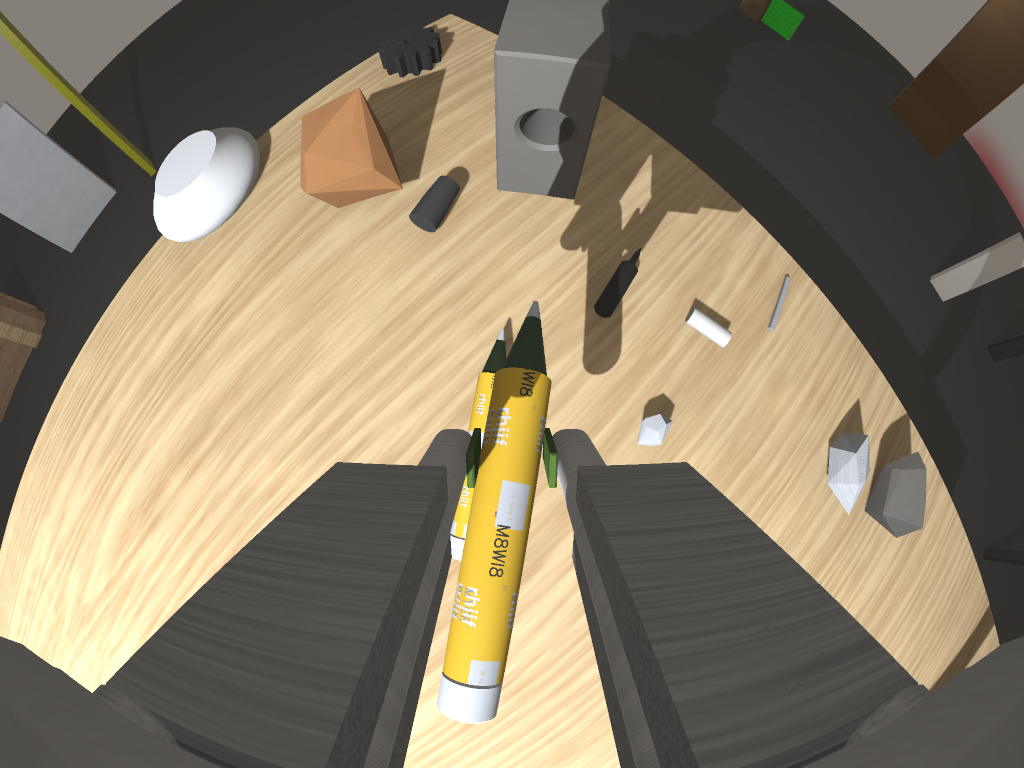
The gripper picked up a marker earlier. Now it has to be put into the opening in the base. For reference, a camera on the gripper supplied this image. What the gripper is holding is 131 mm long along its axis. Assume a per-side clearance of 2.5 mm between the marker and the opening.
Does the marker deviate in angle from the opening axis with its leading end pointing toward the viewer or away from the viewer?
Away
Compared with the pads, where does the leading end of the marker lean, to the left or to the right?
Right
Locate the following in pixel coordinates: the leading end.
(535, 302)
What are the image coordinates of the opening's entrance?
(546, 130)
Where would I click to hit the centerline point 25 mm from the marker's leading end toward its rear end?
(524, 371)
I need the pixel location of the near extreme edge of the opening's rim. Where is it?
(548, 112)
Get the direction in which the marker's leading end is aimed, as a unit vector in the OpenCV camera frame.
[0.16, -0.93, 0.32]
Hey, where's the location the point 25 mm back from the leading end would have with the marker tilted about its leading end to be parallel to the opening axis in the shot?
(526, 375)
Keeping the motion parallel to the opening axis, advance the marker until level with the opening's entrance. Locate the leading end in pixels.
(555, 133)
